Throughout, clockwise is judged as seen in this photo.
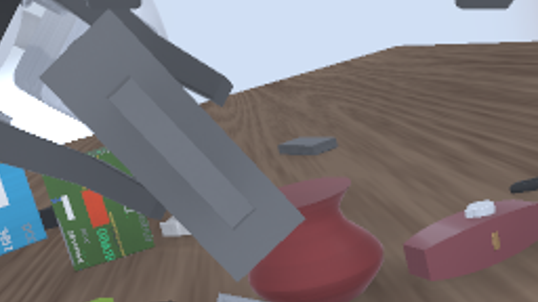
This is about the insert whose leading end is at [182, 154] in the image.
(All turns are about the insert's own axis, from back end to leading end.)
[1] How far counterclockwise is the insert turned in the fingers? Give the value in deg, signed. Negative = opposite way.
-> -18
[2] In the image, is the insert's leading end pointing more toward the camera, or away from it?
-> toward
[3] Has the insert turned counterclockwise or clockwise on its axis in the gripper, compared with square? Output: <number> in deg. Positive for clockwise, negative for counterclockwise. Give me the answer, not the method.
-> 18
